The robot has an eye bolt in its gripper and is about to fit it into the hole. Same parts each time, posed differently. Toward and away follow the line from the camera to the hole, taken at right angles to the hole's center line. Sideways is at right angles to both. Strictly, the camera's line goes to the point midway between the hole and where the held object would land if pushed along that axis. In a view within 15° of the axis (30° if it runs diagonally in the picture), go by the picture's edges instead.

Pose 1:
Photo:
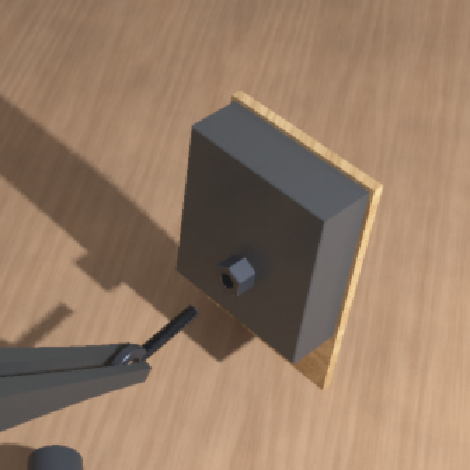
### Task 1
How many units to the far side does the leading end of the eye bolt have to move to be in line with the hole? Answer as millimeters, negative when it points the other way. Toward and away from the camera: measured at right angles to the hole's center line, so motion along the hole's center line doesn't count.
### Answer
-5.0

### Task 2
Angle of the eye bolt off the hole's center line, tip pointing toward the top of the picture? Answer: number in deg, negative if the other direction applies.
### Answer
5

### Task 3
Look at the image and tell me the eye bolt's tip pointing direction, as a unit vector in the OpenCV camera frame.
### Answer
[0.72, -0.55, 0.43]

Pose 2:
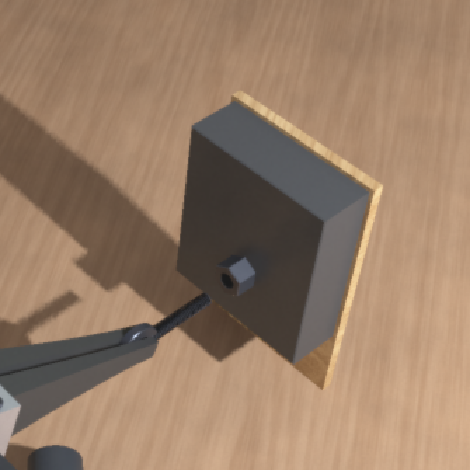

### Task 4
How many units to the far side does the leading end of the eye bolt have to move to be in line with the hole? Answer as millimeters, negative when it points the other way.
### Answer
-3.1

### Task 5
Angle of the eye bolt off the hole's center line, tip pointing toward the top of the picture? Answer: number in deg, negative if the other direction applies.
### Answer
0

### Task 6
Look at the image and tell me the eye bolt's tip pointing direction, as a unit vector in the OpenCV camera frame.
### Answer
[0.76, -0.46, 0.46]

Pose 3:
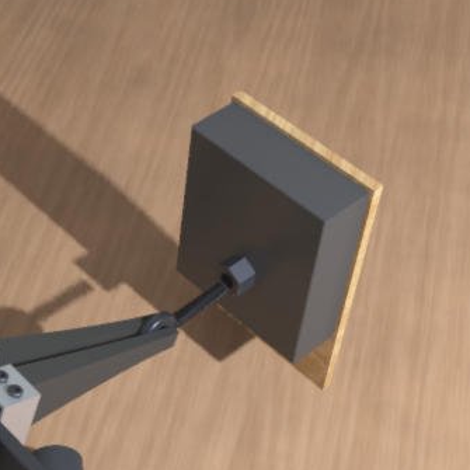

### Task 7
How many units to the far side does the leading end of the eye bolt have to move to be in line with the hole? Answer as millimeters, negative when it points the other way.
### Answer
-1.3

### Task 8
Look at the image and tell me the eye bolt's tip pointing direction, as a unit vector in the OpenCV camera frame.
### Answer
[0.73, -0.46, 0.51]

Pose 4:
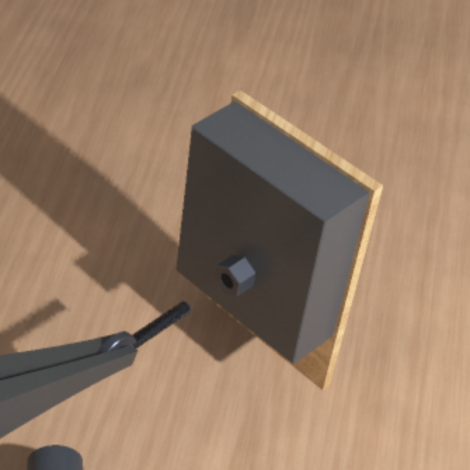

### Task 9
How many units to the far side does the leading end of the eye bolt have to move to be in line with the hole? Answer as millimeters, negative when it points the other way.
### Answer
-7.2

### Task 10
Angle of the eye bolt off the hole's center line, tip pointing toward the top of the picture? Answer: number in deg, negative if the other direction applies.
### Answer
0

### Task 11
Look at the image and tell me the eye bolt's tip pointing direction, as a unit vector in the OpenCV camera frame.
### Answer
[0.76, -0.46, 0.46]

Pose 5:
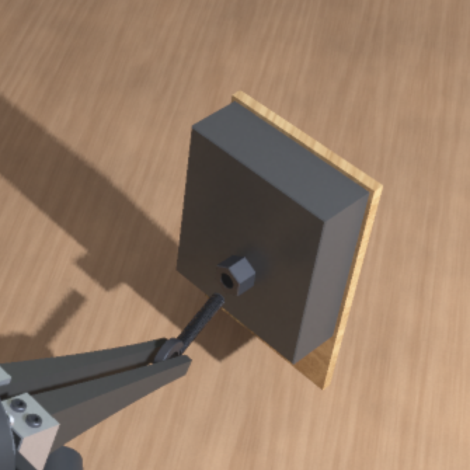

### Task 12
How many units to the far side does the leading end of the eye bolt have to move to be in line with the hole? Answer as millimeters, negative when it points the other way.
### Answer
2.3

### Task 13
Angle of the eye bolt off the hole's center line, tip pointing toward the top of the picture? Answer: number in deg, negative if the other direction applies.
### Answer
14

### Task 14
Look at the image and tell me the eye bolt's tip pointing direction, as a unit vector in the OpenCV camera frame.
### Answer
[0.58, -0.62, 0.53]

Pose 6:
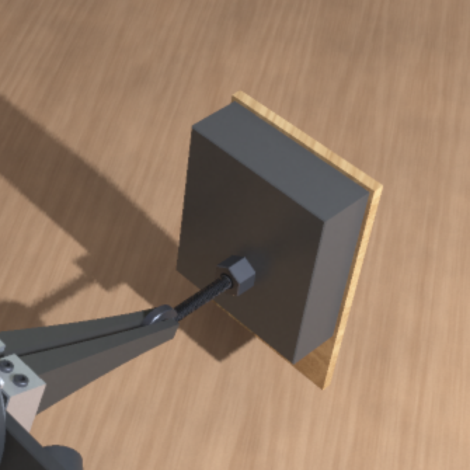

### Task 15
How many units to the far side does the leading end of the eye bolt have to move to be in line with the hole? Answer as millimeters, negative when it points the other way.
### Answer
0.0

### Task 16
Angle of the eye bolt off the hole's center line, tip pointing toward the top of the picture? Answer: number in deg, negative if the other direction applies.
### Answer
0

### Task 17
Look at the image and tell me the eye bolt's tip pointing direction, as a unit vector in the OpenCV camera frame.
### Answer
[0.76, -0.46, 0.46]

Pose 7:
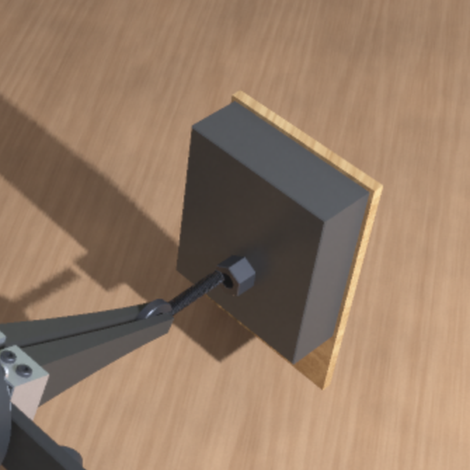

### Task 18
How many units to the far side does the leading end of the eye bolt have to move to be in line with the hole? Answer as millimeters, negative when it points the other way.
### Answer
1.5

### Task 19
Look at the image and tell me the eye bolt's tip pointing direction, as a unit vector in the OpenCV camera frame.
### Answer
[0.73, -0.45, 0.51]
